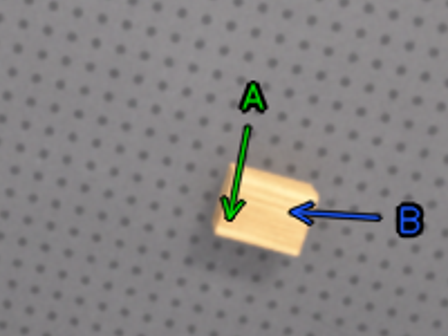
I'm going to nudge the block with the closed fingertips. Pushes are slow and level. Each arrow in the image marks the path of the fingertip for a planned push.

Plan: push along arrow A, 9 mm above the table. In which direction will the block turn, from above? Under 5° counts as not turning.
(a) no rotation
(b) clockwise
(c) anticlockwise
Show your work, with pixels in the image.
The push goes from [247, 127] to [229, 218].
In the image, it goes mostly down.
The center of mass is at [263, 208].
The push's line passes left of the center of mass.
Pushing down, left of the center of mass, turns it counterclockwise.
Answer: c
